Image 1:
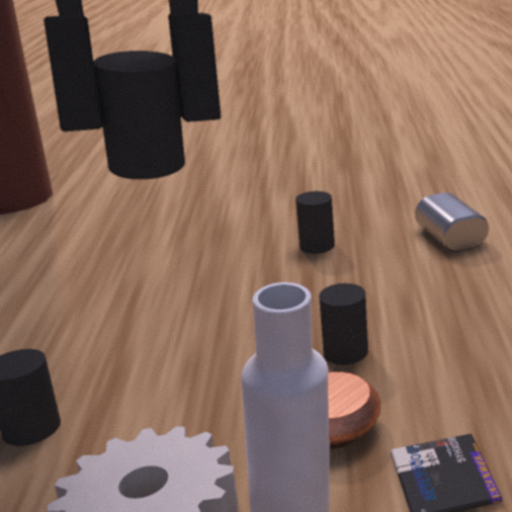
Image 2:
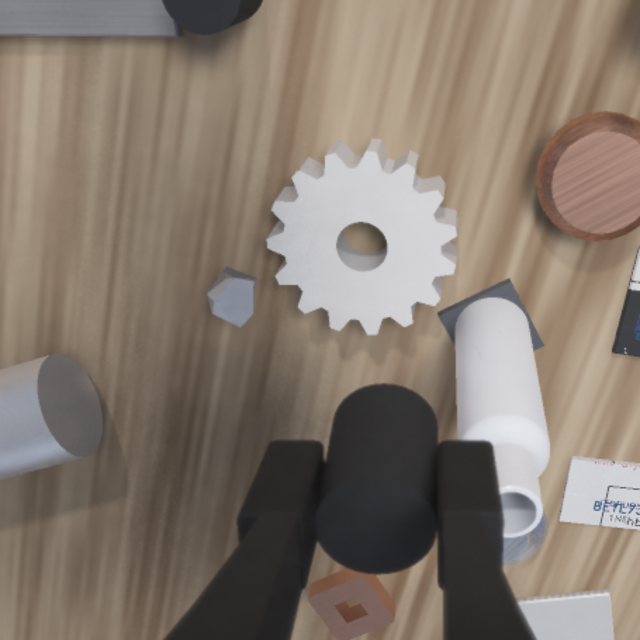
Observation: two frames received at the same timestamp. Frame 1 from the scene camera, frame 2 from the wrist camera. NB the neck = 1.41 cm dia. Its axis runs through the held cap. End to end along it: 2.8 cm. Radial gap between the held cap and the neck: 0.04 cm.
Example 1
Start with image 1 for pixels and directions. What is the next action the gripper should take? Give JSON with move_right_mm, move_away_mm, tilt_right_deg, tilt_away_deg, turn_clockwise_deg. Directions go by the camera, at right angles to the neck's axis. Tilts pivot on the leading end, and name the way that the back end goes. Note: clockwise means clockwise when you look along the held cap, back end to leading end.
{"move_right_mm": 29.7, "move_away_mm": -33.4, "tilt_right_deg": 0, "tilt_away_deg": 0, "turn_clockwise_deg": 0}
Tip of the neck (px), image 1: (282, 296)
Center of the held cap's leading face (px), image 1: (147, 165)
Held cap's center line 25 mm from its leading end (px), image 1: (136, 71)
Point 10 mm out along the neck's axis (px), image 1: (280, 261)
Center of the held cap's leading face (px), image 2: (385, 428)
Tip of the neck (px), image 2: (510, 513)
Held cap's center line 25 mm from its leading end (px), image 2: (376, 516)
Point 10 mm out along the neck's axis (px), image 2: (513, 542)
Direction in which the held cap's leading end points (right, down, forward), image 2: [0.01, -0.52, 0.85]
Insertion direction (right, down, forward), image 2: [0.00, -0.52, 0.85]
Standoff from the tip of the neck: 23.2 mm
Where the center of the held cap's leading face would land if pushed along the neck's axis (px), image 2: (391, 364)
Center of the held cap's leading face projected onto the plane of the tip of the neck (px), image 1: (156, 244)
